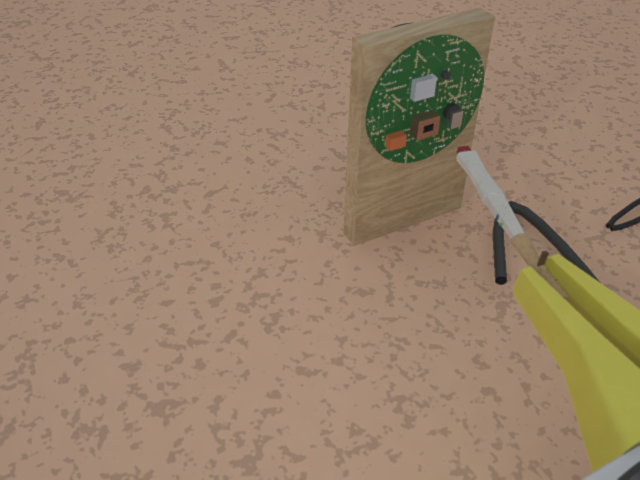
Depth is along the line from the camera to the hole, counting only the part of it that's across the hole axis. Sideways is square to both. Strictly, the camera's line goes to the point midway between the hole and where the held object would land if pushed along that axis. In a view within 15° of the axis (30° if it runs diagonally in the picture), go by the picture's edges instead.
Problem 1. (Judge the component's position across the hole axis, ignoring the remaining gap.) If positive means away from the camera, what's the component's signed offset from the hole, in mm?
+3 mm
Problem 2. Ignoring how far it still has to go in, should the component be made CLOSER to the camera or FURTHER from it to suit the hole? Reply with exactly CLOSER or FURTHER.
CLOSER
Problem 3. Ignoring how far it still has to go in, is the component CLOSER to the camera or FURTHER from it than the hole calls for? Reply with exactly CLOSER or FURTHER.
FURTHER
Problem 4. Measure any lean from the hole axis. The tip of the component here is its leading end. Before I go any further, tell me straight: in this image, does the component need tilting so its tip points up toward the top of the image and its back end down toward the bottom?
No
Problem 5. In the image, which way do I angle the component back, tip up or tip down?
Tip down
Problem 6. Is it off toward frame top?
Yes
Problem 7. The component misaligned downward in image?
No
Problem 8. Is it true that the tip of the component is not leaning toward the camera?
Yes
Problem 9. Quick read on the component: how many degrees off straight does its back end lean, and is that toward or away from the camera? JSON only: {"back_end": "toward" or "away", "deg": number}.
{"back_end": "toward", "deg": 6}
